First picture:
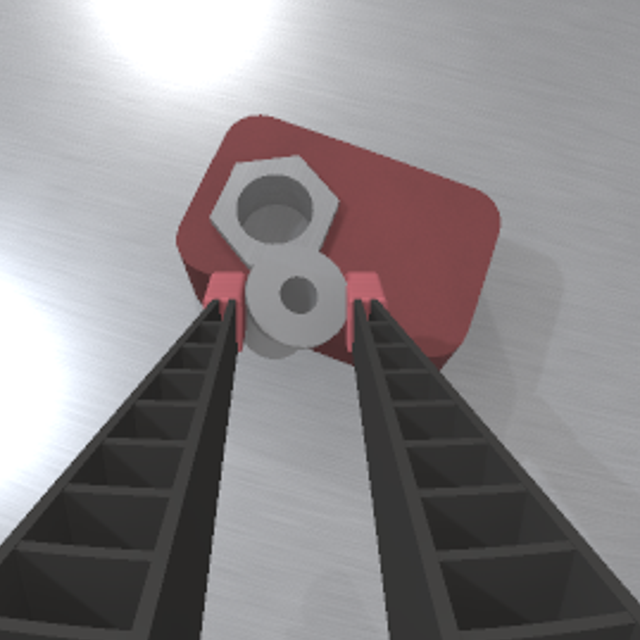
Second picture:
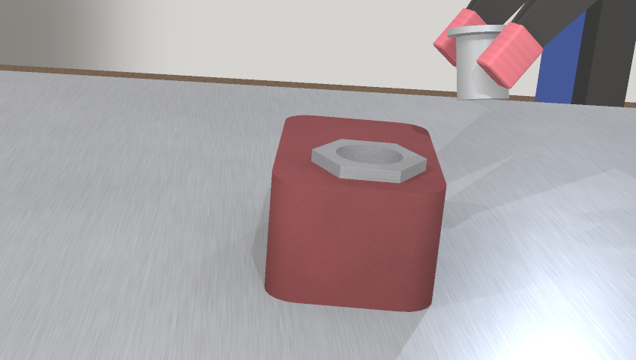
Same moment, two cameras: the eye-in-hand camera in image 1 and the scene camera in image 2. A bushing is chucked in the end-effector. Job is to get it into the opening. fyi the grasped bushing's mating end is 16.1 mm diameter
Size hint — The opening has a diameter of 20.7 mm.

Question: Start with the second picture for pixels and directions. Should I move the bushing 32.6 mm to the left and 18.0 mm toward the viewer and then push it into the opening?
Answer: No. Swing the bushing's top 8° to the right and 13° toward the viewer, pivoting on its leading end. Then make that move, and guide it straight in.
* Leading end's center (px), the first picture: (273, 325)
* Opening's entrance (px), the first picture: (274, 208)
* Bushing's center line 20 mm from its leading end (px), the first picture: (296, 298)
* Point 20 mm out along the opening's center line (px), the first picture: (272, 173)
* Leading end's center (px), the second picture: (482, 99)
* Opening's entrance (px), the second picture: (369, 154)
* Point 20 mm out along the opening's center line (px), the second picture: (375, 89)
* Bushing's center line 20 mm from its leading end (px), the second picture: (481, 34)
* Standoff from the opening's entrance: 16.9 mm
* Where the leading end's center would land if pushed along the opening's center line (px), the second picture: (476, 150)
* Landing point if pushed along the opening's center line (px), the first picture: (274, 344)
